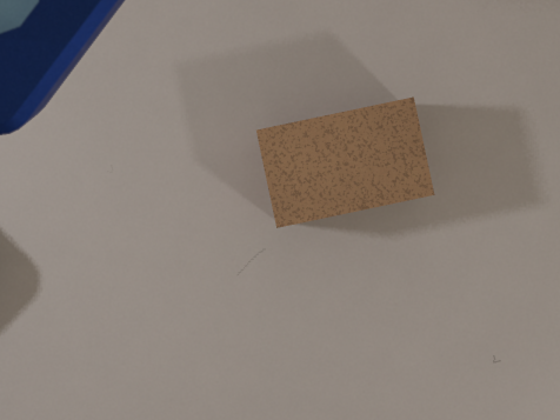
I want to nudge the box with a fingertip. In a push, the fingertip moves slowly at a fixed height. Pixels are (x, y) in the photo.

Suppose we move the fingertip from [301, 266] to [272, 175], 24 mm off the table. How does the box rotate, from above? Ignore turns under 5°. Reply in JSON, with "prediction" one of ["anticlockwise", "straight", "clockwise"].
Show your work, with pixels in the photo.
In the photo, it goes mostly up.
The center of mass is at [342, 162].
The push's line passes left of the center of mass.
Pushing up, left of the center of mass, turns it clockwise.
Answer: {"prediction": "clockwise"}
